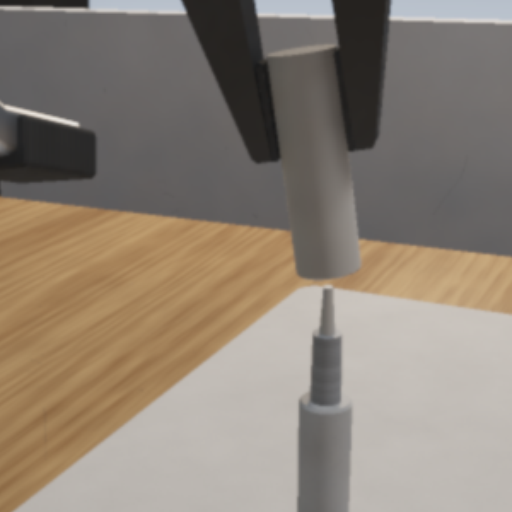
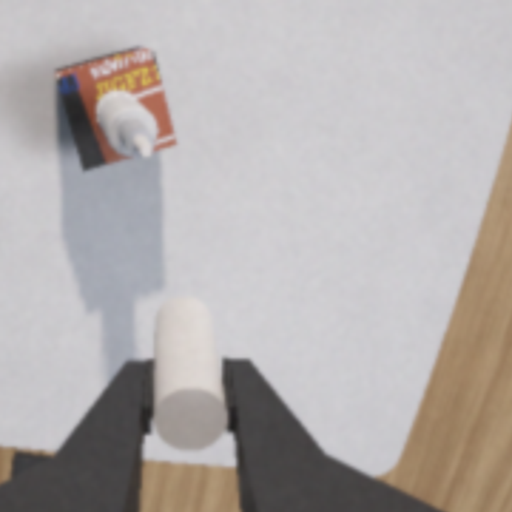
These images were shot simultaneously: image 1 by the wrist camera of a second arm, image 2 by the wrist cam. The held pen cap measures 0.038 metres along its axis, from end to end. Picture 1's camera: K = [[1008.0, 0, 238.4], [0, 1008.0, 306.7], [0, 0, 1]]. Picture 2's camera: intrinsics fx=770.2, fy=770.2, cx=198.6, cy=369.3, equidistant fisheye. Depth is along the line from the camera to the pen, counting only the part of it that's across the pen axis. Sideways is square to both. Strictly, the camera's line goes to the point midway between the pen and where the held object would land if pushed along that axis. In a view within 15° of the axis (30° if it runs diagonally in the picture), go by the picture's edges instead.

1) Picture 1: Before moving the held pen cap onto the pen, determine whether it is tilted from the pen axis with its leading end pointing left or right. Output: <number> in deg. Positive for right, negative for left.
8

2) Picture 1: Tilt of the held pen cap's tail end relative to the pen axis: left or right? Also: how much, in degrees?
Left, 8 degrees

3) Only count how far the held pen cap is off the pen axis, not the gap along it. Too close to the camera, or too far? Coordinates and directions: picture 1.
Too close.

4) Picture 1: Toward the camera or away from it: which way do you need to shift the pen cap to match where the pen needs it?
Away
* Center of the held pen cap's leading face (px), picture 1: (328, 270)
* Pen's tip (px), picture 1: (328, 286)
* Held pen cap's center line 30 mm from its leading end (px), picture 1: (307, 97)
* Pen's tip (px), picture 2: (146, 151)
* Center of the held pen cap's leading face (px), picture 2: (183, 322)
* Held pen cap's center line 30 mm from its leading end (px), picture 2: (188, 396)
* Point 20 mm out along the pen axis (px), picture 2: (160, 171)
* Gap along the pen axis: 14 mm
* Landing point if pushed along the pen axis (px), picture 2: (171, 296)
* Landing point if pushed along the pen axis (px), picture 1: (327, 346)

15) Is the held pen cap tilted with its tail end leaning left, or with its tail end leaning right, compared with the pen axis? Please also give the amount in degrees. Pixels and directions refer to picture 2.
Left, 7 degrees

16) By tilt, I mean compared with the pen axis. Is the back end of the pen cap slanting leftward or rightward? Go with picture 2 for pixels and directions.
It slants leftward.
